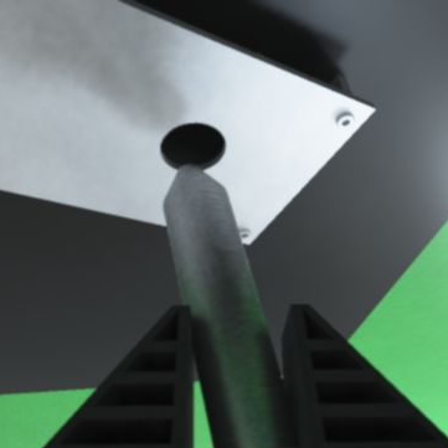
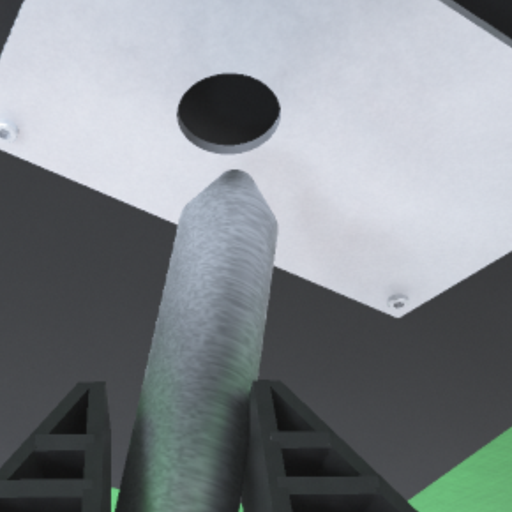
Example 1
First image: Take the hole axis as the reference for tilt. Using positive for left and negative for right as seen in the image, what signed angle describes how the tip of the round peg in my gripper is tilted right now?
6°
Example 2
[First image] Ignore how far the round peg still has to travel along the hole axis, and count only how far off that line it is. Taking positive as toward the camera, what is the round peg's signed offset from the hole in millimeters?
+3.6 mm
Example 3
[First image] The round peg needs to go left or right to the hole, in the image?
Right
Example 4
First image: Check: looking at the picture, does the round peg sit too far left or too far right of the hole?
Too far left
